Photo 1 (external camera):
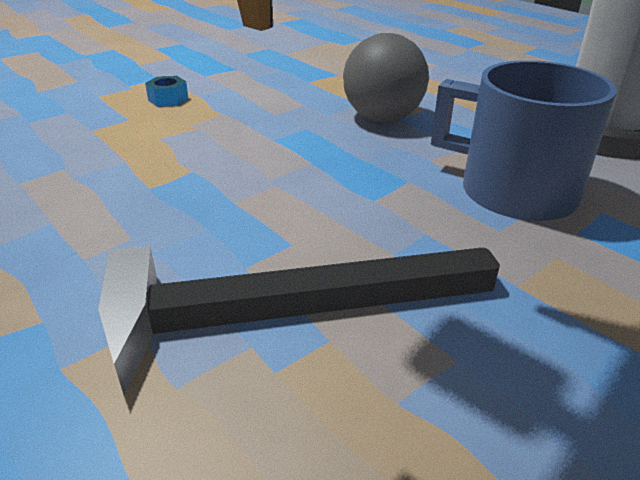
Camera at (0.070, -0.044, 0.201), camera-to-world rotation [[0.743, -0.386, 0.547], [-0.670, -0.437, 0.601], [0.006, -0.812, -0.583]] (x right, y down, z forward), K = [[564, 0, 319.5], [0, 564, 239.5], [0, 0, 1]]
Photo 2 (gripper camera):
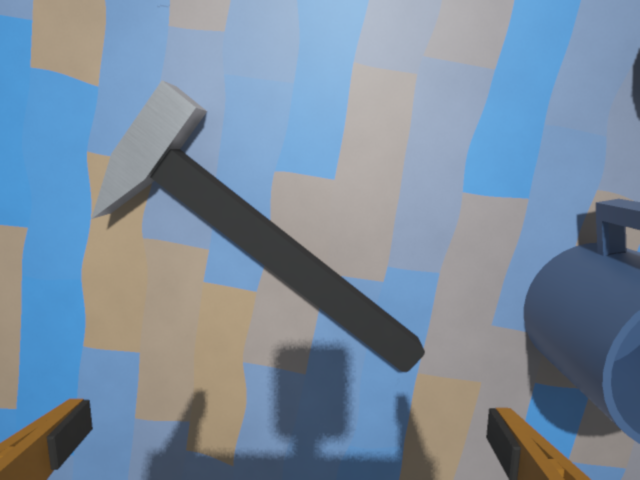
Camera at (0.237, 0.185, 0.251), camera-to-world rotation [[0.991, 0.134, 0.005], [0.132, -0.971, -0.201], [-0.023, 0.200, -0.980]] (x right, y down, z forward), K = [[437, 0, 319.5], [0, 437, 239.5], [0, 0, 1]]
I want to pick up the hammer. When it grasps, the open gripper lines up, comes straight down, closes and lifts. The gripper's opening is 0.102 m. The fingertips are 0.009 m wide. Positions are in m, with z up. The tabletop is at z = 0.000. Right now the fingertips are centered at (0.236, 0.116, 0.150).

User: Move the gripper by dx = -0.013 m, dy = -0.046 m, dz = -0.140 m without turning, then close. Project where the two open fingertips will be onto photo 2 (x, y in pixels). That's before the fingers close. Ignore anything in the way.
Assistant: (193, 340) and (364, 343)

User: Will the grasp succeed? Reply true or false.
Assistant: false

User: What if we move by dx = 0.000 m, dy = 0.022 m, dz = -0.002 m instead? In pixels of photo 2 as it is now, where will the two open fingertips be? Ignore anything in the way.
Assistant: (99, 331) and (502, 338)

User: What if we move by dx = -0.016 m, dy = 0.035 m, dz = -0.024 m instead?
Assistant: (85, 253) and (429, 258)

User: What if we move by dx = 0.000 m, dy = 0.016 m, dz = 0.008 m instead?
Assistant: (76, 373) and (512, 382)

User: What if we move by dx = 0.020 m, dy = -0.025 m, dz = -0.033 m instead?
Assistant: (198, 427) and (494, 434)

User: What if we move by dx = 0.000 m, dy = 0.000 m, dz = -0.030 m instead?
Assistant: (140, 360) and (454, 366)

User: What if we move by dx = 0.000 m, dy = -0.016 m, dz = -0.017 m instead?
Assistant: (119, 430) and (456, 437)

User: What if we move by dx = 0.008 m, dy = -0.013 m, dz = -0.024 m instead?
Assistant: (156, 408) and (477, 415)
